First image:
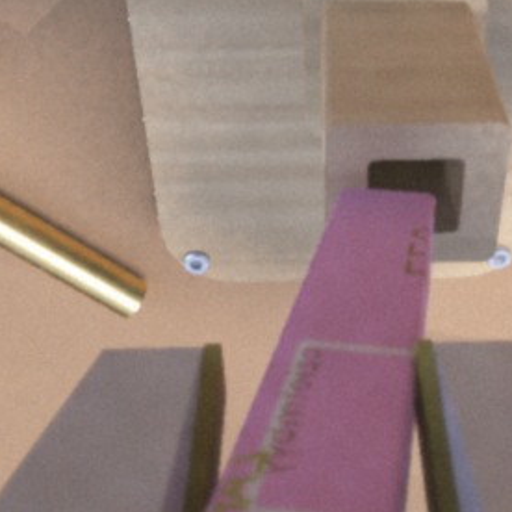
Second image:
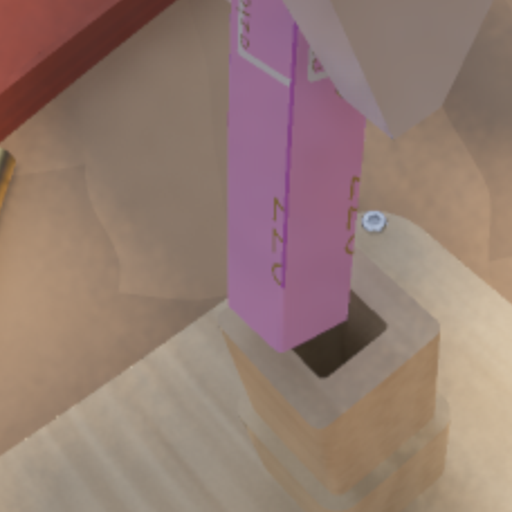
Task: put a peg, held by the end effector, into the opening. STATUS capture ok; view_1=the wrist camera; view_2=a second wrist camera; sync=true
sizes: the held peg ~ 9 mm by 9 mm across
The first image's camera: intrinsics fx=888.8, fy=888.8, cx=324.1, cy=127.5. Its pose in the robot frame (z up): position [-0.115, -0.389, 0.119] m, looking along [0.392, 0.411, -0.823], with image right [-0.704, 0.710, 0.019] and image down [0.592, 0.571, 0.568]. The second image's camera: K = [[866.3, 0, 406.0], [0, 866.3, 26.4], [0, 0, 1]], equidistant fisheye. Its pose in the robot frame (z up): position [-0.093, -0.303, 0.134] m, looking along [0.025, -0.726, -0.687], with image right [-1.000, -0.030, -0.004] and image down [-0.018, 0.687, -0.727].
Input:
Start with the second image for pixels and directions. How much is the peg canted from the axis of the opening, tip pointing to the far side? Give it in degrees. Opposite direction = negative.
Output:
-18

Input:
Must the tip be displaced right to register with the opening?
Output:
Yes

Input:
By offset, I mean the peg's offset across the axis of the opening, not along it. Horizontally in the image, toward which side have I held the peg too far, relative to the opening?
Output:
The left.
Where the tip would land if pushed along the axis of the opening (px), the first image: (383, 219)
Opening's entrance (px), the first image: (414, 197)

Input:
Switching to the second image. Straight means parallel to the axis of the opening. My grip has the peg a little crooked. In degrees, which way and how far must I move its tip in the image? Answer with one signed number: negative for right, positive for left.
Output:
-11°

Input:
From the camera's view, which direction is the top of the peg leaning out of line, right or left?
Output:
Right
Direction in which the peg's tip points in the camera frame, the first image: [0.16, -0.27, 0.95]
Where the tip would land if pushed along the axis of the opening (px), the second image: (290, 321)

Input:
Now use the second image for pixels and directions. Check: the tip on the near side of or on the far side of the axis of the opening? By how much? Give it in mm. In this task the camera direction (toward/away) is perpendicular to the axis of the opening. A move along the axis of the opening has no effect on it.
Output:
Far side, 1.2 mm

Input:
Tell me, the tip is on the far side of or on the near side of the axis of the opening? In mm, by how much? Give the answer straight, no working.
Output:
Far side, 1.2 mm
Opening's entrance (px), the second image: (327, 324)
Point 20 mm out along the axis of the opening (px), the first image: (440, 360)
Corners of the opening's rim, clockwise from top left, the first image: (367, 160), (466, 158), (458, 232), (365, 234)
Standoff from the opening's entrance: 2.3 mm
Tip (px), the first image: (385, 234)
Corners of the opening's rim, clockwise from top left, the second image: (265, 321), (332, 271), (390, 326), (322, 381)
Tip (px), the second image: (287, 311)

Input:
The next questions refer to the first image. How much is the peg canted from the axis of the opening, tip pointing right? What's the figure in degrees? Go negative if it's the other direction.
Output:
7

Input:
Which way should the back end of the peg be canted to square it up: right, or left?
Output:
It should be canted right.
